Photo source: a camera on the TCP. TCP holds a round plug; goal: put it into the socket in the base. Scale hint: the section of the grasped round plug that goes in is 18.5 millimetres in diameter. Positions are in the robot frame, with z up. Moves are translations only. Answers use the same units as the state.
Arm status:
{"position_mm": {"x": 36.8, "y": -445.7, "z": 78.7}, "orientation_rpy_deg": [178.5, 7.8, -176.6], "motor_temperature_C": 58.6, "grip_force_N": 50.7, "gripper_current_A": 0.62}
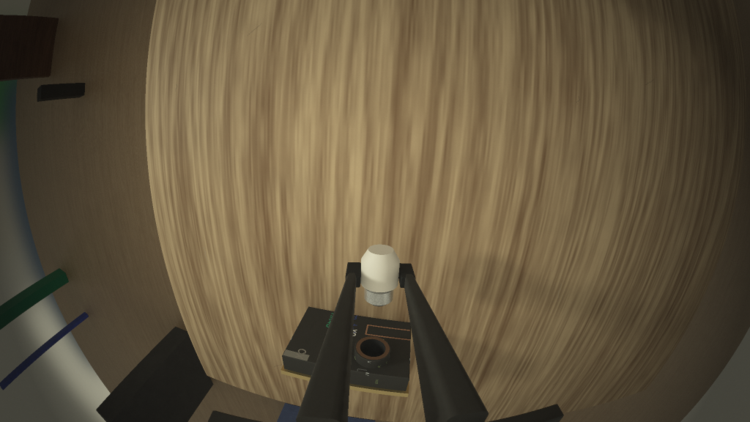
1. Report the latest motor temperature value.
58.6 C
